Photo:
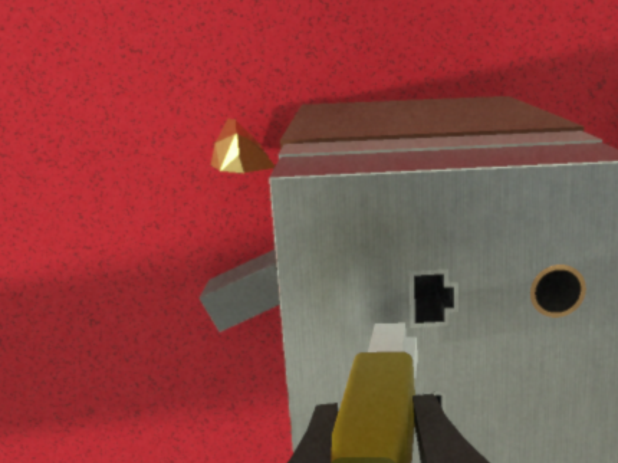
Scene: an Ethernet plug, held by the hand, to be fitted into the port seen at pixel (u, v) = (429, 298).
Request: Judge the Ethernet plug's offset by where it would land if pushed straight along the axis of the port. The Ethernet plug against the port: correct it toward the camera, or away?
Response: toward the camera
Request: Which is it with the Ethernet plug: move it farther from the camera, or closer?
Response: Move it closer to the camera, 5.3 mm.
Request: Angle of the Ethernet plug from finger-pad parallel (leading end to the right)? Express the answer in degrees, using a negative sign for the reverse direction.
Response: 9
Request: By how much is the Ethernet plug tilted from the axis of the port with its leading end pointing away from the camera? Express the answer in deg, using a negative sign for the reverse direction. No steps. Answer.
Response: 2
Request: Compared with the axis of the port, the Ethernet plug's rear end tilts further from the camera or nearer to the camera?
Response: Nearer
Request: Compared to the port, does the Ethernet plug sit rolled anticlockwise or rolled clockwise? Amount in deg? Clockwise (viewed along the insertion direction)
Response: 2 degrees anticlockwise
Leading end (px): (391, 347)
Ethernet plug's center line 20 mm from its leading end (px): (382, 398)
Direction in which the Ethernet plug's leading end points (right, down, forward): [0.09, -0.25, 0.96]
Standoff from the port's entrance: 8.6 mm
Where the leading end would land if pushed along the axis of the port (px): (389, 329)
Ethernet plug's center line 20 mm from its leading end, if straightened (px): (399, 399)
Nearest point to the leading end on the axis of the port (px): (434, 315)
